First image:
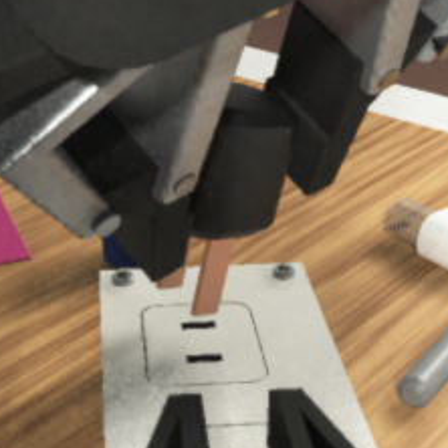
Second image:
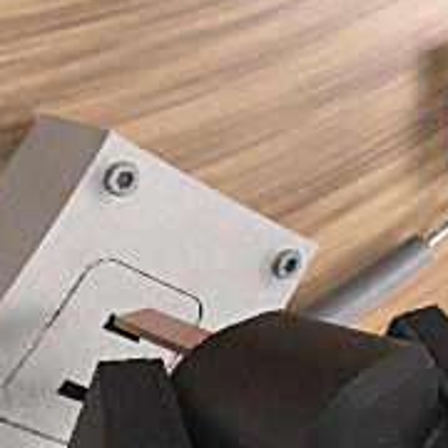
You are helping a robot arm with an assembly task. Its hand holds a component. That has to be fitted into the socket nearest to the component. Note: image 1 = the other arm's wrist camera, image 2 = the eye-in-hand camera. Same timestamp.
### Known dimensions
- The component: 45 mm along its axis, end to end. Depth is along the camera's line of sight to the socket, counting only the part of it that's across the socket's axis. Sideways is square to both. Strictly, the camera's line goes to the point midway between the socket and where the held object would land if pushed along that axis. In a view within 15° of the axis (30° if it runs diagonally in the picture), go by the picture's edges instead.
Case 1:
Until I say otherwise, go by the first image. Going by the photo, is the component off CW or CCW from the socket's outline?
It's off 31° CCW.
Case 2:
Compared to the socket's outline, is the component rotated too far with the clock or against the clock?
against
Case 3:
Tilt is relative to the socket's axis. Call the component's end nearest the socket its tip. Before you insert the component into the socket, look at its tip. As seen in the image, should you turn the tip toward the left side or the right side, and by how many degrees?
The right side, 11 degrees
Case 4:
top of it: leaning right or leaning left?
right
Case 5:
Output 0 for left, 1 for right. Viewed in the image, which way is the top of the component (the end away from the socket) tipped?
1
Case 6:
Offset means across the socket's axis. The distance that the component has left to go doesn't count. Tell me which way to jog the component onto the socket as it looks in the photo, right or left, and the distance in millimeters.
Right, 3.5 millimeters
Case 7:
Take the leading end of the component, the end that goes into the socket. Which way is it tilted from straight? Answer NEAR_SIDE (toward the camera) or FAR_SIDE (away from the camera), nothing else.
NEAR_SIDE
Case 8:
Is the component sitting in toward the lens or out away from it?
out
